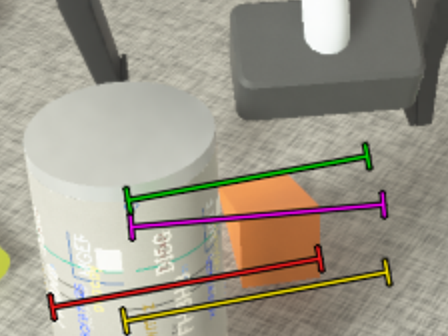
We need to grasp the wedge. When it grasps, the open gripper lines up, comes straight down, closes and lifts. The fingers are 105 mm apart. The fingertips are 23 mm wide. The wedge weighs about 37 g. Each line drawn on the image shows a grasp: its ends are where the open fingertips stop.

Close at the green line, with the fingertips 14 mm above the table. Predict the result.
It slips out as the fingers close.
